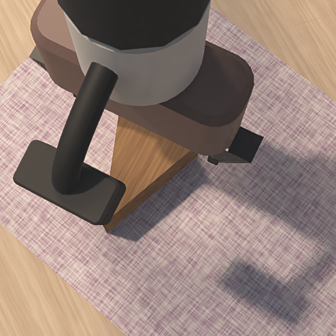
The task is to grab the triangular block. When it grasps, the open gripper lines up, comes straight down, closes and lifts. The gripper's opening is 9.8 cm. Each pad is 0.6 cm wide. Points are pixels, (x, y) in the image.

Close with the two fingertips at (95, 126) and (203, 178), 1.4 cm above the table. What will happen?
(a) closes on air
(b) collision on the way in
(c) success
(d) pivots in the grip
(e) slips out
c
